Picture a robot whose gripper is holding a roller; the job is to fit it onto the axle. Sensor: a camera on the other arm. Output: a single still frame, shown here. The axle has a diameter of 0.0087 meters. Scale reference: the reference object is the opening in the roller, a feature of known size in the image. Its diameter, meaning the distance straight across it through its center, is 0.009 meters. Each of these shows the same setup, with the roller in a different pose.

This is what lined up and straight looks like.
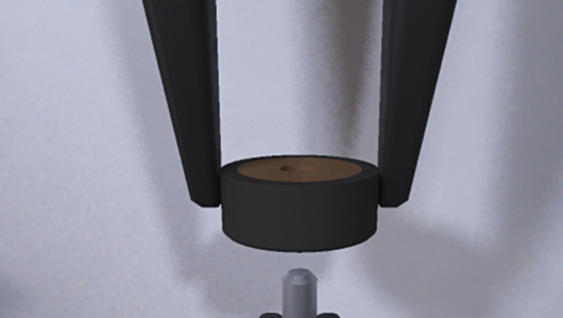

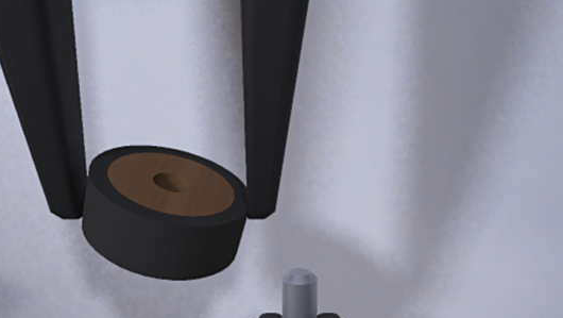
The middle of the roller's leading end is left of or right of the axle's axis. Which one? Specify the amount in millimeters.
32.8 mm left
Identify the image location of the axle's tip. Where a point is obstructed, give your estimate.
x=299, y=271
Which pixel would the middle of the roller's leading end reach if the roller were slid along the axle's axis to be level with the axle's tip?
x=164, y=272
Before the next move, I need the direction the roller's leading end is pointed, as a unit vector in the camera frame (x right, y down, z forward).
[-0.28, 0.81, 0.52]

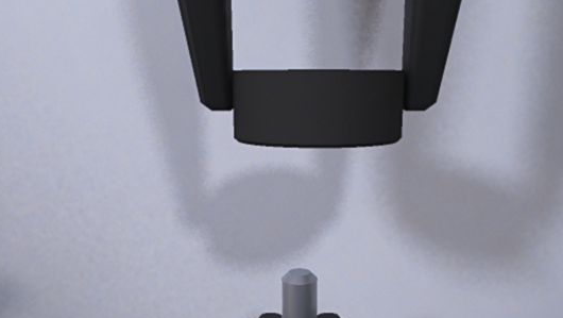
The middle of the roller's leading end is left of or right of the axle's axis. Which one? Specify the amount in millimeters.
4.0 mm right
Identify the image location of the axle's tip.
x=299, y=271
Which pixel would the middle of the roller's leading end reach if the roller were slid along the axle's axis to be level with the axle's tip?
x=316, y=278
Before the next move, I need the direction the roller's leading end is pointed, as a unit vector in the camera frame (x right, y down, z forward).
[0.00, 0.96, 0.28]

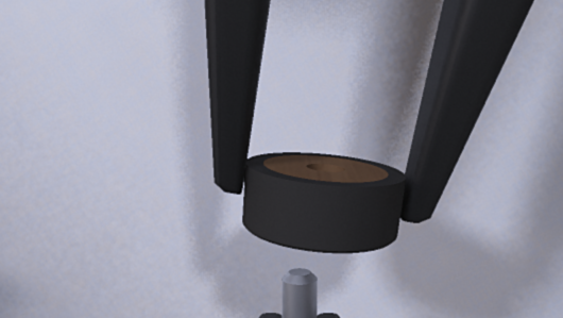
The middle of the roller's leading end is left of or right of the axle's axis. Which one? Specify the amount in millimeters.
4.8 mm right
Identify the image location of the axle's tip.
x=299, y=271
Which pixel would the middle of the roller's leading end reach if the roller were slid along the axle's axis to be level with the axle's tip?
x=319, y=273
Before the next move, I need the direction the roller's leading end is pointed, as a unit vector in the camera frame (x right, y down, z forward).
[-0.09, 0.94, 0.34]

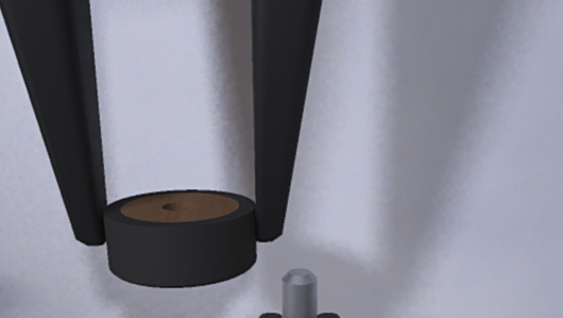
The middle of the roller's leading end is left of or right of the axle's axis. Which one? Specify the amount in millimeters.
28.5 mm left
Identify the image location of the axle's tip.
x=299, y=271
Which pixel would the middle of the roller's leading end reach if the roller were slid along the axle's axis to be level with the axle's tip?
x=184, y=263
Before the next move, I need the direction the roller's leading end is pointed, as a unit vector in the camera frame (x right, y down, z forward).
[0.00, 0.94, 0.34]

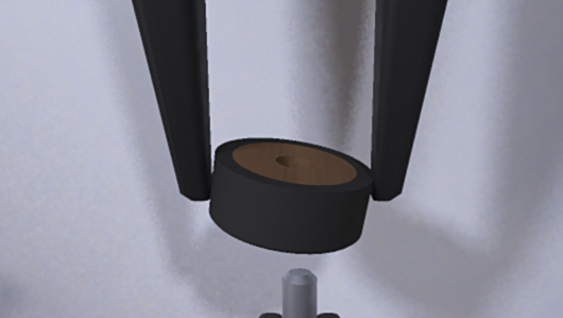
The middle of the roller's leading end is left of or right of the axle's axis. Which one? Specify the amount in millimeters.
3.3 mm left
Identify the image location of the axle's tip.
x=299, y=271
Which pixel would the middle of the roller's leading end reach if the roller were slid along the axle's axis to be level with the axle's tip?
x=285, y=271
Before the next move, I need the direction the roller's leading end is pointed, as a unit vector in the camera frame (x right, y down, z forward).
[-0.16, 0.88, 0.44]

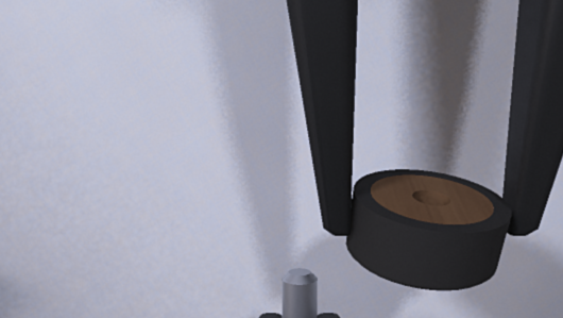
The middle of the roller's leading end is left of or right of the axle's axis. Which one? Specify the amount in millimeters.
29.2 mm right
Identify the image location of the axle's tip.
x=299, y=271
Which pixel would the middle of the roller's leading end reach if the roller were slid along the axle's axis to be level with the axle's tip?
x=419, y=269
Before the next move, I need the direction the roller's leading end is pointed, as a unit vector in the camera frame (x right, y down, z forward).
[-0.09, 0.87, 0.49]

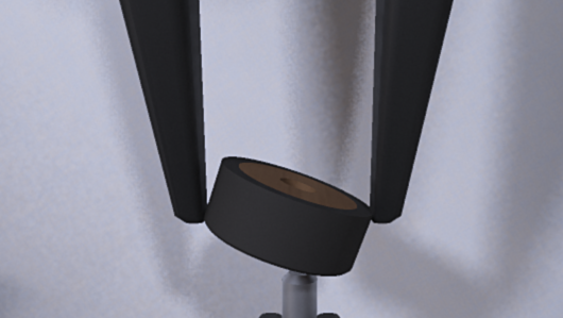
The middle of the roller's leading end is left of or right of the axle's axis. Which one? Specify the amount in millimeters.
5.1 mm left
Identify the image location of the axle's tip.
x=299, y=271
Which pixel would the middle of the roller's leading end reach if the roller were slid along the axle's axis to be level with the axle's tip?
x=278, y=276
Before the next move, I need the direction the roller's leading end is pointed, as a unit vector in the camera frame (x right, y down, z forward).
[-0.33, 0.90, 0.29]
